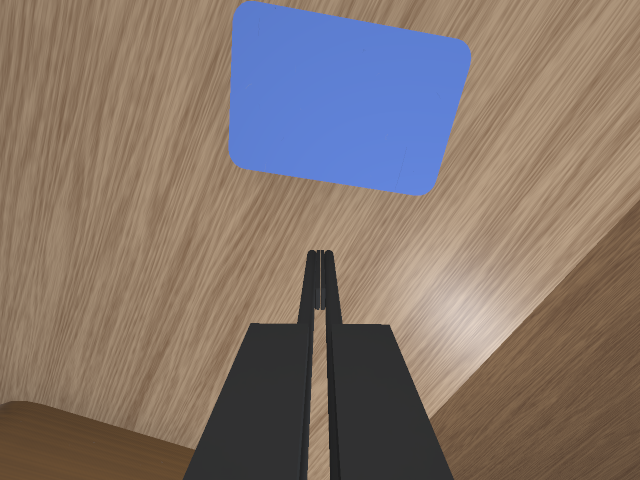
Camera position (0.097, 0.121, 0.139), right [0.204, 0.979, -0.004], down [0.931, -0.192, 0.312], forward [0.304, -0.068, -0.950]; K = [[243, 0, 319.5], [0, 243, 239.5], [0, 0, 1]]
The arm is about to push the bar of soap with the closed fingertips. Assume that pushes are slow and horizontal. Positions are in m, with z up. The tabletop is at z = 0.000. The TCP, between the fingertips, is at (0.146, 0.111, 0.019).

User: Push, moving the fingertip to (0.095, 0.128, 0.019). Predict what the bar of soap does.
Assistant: It slides along with almost no turn.
